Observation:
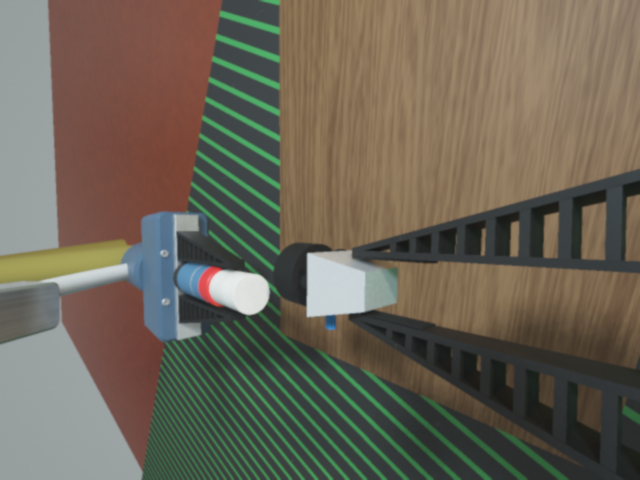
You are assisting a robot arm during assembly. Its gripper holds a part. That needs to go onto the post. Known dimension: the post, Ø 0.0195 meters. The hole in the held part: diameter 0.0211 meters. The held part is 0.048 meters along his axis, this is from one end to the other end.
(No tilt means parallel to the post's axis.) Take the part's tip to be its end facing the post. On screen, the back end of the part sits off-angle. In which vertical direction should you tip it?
Up
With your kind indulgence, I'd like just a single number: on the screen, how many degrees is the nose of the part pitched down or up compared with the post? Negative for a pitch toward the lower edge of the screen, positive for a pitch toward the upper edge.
+2°
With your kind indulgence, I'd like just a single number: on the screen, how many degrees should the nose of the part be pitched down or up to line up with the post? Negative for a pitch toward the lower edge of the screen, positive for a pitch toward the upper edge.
-2°
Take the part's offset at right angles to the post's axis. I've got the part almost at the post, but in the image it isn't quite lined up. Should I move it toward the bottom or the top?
bottom
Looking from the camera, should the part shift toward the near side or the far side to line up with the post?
Near side
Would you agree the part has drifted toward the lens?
No
